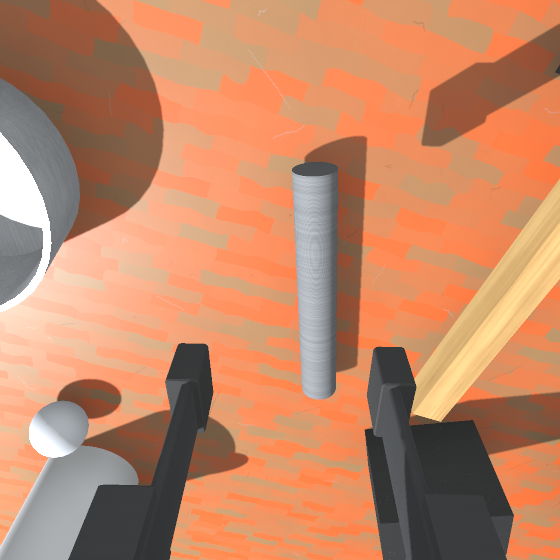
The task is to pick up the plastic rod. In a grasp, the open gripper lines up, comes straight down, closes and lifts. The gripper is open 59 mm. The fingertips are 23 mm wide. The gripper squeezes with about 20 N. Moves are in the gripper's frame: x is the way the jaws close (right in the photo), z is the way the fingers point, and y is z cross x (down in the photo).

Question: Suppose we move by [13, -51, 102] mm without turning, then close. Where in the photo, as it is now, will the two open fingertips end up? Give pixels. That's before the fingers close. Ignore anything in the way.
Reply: [260, 155] and [376, 156]

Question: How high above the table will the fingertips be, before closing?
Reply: 11 mm

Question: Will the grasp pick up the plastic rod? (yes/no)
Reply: yes
